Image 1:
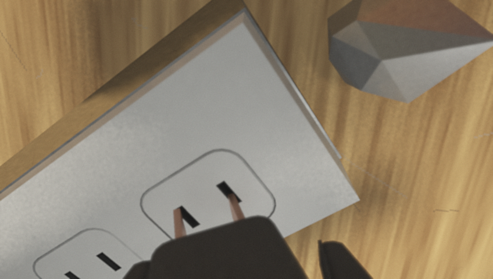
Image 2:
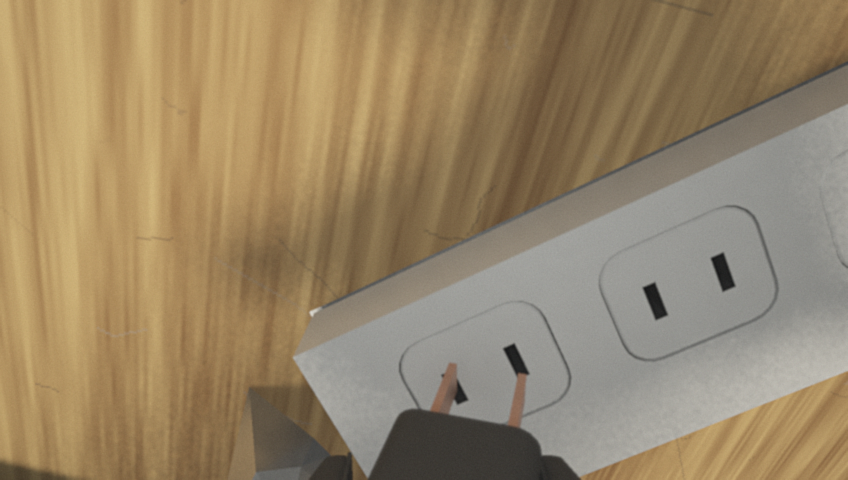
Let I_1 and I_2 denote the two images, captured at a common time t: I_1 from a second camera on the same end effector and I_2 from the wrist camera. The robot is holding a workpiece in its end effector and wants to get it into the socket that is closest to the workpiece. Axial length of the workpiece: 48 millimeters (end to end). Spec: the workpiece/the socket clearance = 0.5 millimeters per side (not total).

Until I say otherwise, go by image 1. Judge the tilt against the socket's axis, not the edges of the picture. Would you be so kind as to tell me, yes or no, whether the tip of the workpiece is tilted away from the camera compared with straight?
Yes
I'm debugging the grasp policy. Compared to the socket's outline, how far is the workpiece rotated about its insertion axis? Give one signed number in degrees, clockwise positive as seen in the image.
26°
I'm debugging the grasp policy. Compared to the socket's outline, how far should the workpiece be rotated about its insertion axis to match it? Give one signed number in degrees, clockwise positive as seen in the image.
-26°
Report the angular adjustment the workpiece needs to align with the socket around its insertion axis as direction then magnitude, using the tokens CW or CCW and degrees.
CCW 26
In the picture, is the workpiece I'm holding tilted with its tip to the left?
Yes
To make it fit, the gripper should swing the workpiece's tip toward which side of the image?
Right
